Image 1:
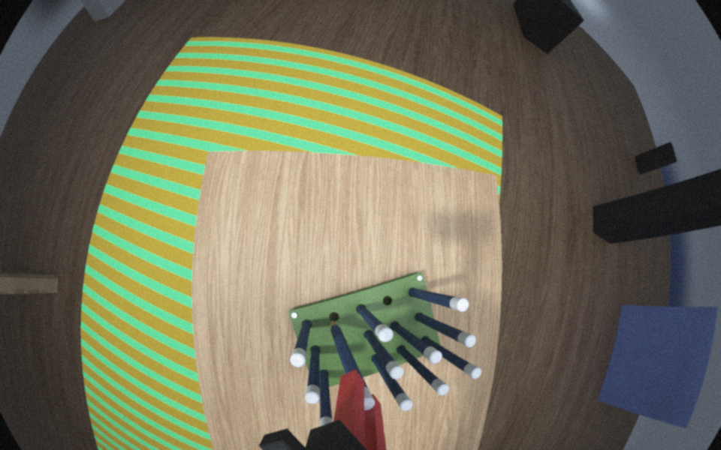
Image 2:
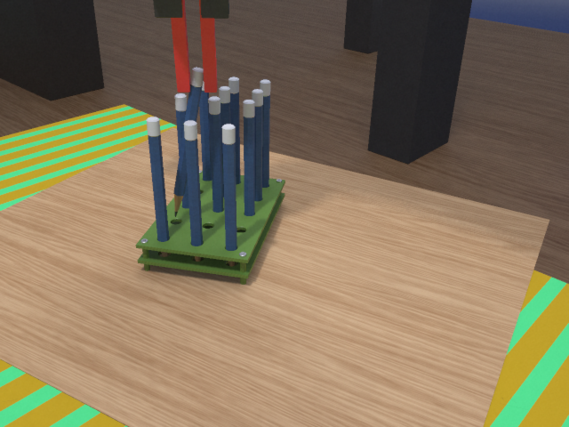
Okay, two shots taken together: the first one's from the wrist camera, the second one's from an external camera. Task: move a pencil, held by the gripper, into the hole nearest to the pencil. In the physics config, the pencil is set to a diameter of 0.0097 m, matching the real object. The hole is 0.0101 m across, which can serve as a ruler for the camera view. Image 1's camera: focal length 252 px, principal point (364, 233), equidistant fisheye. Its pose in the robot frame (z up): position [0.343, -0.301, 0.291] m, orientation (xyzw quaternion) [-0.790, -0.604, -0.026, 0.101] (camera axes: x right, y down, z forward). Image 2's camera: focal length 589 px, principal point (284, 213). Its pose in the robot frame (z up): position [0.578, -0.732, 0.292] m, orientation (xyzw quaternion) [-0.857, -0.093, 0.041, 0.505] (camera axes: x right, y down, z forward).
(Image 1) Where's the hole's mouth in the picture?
(334, 317)
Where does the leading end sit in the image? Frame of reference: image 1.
(331, 319)
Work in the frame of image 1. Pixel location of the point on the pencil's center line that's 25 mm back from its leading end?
(335, 329)
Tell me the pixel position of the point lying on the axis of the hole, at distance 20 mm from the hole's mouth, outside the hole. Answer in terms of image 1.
(335, 321)
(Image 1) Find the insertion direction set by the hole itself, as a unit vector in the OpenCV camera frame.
[-0.16, 0.13, 0.98]
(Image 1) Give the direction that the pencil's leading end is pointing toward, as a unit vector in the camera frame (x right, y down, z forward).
[-0.26, -0.05, 0.97]
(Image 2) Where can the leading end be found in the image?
(175, 216)
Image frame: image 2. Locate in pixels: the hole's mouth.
(176, 221)
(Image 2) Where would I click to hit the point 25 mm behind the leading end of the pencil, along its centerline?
(179, 191)
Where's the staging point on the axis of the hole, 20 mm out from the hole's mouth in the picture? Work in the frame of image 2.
(174, 201)
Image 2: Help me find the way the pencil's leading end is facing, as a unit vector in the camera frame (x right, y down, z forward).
[-0.22, 0.86, 0.47]
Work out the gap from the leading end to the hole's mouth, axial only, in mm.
6.5
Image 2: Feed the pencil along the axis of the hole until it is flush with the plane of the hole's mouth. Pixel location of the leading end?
(175, 223)
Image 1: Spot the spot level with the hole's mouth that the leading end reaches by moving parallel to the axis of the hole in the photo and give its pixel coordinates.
(331, 318)
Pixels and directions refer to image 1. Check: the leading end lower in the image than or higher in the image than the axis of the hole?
Lower
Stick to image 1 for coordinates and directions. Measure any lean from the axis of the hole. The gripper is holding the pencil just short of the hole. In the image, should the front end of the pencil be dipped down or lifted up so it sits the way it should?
down
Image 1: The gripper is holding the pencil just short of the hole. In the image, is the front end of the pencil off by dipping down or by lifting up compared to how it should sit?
up
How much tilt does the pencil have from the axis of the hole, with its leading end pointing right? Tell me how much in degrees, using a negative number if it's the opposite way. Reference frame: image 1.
-6
